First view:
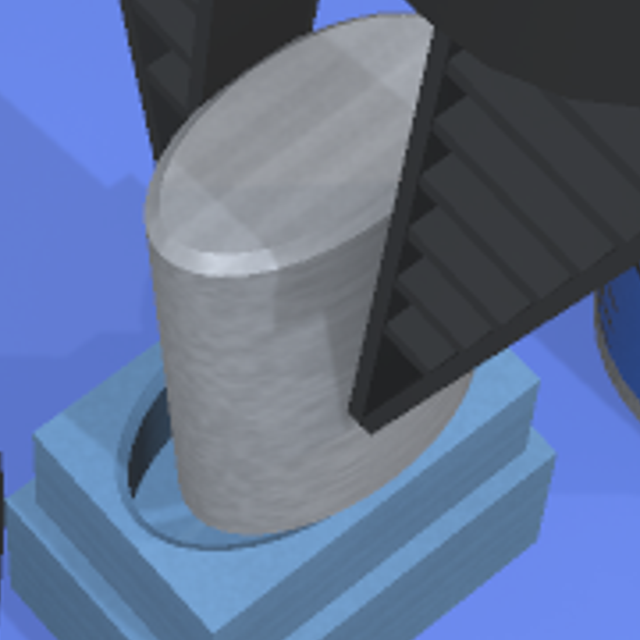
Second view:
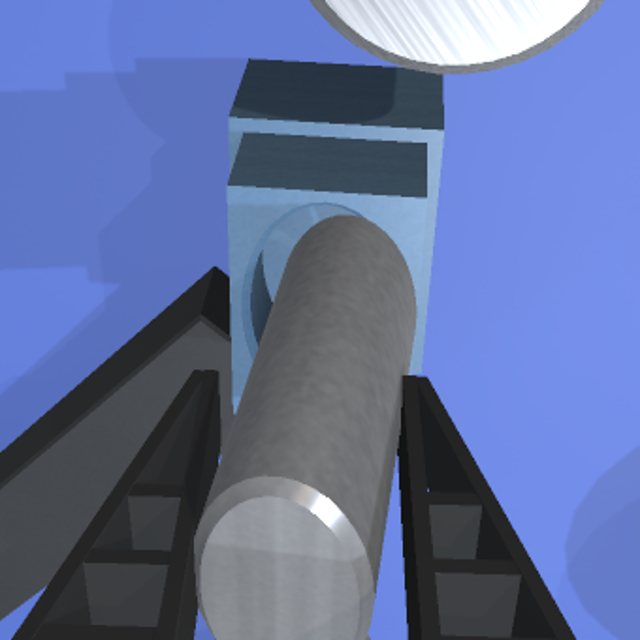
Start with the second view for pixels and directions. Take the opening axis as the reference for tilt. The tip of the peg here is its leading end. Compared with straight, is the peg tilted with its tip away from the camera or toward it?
It's tilted with its tip toward the camera.

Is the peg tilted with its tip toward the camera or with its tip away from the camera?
It's tilted 2° with its tip toward the camera.

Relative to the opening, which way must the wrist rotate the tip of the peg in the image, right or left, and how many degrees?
Left, 5 degrees

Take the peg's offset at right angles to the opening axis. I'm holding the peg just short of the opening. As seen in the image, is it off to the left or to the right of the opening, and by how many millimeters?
To the right, 3.1 mm

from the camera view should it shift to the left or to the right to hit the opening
to the left

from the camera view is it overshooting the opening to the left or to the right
to the right

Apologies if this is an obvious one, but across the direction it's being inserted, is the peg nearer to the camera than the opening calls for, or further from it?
nearer

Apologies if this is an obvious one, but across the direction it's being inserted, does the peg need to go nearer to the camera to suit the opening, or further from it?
further

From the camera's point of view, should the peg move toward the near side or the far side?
Toward the far side.
